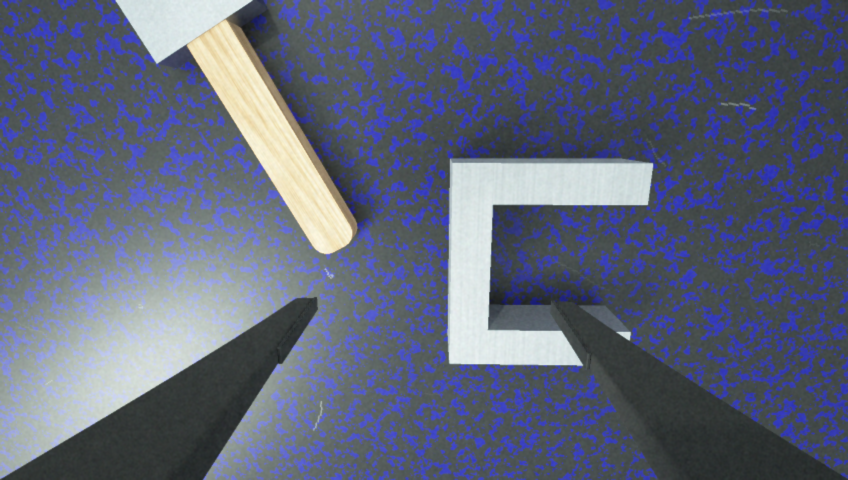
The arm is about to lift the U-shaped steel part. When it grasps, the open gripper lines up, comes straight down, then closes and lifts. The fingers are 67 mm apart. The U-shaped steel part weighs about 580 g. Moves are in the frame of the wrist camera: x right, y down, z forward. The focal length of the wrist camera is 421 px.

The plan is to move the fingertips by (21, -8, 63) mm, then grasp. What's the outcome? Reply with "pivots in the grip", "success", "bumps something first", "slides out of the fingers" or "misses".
success

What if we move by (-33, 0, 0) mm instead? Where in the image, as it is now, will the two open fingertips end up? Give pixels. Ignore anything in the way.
(202, 303) and (434, 306)

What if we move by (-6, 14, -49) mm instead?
(209, 425) and (601, 434)

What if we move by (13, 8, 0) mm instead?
(363, 332) and (596, 336)
